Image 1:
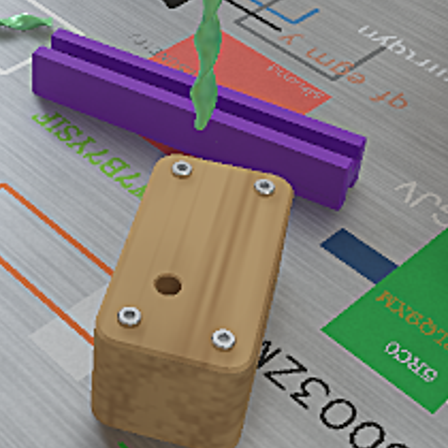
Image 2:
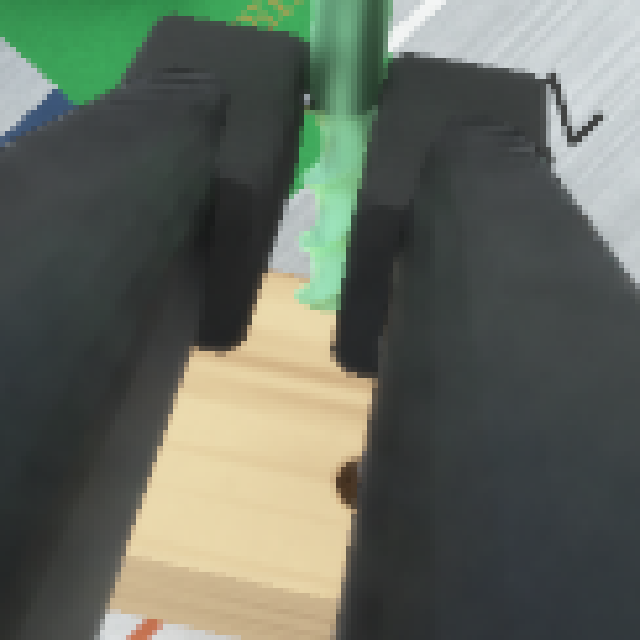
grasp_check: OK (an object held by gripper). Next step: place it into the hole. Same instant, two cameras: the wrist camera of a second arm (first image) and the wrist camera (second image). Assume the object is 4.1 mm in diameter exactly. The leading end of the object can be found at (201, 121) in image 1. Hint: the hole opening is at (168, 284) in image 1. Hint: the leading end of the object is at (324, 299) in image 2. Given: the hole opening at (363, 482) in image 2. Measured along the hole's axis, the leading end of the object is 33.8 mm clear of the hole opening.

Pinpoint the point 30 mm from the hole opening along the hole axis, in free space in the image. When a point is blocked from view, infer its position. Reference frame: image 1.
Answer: (182, 151)
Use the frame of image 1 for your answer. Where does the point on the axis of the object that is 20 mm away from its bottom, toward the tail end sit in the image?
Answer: (209, 18)
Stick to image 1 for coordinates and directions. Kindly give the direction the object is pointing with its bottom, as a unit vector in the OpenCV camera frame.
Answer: [0.00, 0.77, 0.64]
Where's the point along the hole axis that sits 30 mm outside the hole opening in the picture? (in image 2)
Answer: (366, 354)
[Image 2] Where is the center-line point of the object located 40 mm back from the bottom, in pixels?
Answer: (349, 40)
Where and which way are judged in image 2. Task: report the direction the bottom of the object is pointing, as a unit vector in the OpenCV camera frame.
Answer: [-0.03, 0.38, 0.93]
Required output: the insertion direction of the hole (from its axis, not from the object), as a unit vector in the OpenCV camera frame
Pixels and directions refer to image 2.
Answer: [0.01, 0.41, 0.91]
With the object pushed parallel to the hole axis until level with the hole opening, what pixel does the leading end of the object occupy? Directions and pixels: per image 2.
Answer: (328, 451)
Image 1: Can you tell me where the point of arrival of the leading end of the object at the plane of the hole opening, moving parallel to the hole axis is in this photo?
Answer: (183, 273)
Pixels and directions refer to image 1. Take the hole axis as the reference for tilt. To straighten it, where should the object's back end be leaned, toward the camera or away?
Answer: It should be leaned away from the camera.
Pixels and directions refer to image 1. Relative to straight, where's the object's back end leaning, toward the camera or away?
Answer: It's leaning toward the camera.
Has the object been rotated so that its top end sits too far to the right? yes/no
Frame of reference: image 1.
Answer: no
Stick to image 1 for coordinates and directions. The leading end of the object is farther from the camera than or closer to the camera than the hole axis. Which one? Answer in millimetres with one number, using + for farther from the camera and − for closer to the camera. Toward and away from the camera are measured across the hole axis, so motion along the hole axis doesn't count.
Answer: 3.1
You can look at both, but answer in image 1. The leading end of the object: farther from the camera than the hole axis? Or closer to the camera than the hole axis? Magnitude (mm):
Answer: farther, 3.1 mm
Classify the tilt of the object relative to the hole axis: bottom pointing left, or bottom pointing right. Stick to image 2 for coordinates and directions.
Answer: left
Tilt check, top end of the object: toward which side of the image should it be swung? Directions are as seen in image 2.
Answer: Left
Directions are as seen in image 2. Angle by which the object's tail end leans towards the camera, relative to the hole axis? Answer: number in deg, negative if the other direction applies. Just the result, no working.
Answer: 2
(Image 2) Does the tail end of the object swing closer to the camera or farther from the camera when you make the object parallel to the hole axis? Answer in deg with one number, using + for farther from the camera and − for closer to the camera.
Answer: 2
